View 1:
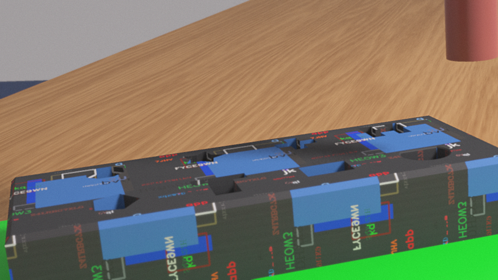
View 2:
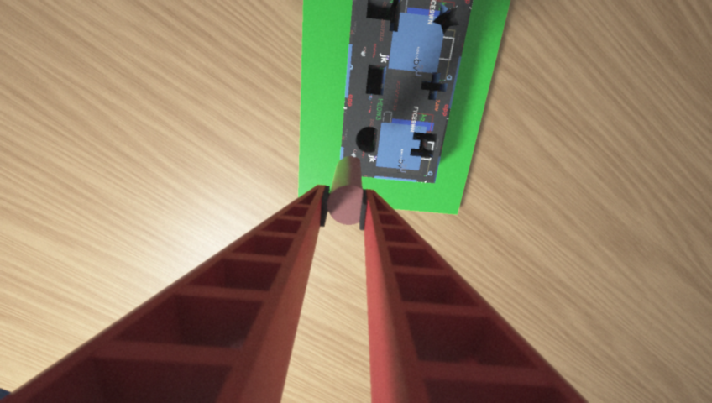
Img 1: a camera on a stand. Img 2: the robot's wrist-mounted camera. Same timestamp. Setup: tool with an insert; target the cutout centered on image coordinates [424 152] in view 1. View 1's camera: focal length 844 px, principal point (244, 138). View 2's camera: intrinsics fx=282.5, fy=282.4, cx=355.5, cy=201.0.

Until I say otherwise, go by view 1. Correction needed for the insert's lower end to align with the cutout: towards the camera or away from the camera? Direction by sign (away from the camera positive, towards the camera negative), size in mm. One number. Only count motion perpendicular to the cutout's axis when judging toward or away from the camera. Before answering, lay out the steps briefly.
Leading end at (471, 56), cutout at (424, 152)
Gap along the axis ≈ 33.5 mm
Pushed straight in, it lands at (473, 154)
Its miss has a component of 3.2 px towards the camera
Scale that way ≈ 0.84 px/mm
Offset = 3.2 / 0.84 = 3.8 mm
Answer: +3.8
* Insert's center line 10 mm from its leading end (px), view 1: (471, 26)
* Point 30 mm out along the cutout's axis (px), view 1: (421, 67)
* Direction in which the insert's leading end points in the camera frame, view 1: [0.09, 0.96, 0.26]
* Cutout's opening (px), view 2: (369, 139)
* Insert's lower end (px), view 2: (350, 170)
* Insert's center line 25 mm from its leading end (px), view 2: (349, 184)
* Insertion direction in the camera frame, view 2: [-0.01, -0.36, 0.93]
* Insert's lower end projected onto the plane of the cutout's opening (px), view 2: (351, 157)
